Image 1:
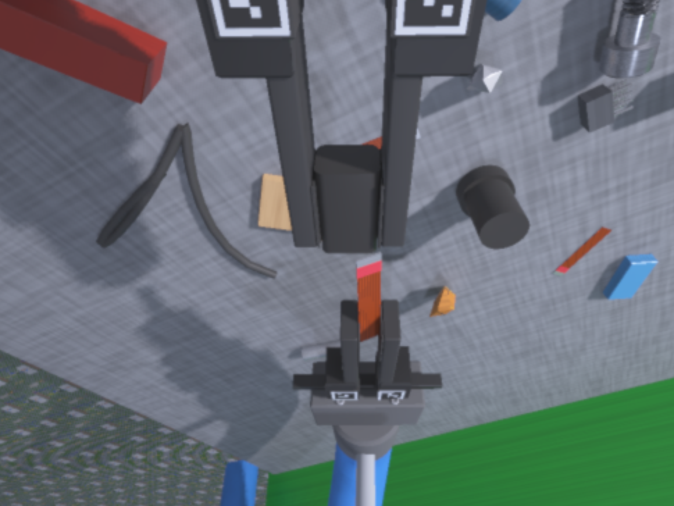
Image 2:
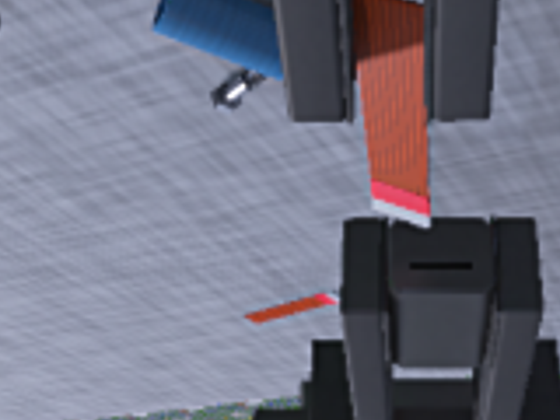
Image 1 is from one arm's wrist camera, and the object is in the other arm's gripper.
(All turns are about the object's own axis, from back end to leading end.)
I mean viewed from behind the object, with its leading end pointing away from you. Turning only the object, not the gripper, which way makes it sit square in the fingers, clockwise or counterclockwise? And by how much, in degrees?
counterclockwise, 23°
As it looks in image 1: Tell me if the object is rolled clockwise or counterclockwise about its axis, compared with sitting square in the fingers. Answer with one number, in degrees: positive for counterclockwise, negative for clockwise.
23
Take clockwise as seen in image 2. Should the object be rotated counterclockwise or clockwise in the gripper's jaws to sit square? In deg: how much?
counterclockwise, 23°
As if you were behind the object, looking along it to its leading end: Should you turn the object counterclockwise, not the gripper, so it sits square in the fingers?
yes
